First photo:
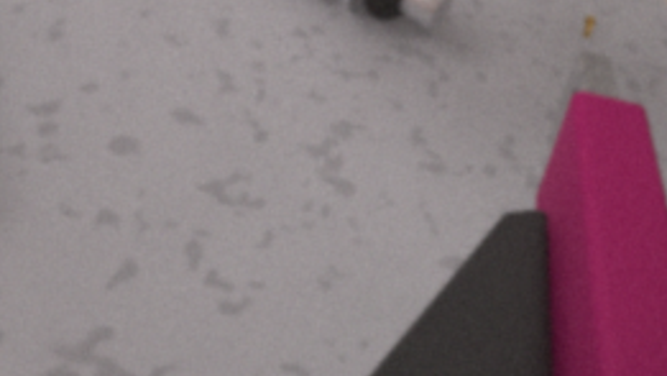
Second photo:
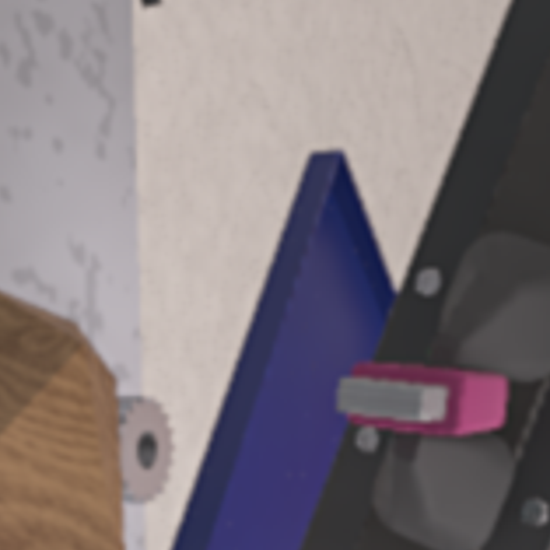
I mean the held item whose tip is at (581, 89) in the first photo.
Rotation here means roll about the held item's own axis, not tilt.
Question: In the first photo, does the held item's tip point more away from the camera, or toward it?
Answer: Away
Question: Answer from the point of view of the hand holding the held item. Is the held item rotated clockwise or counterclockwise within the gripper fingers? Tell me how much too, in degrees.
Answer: Clockwise, 16°
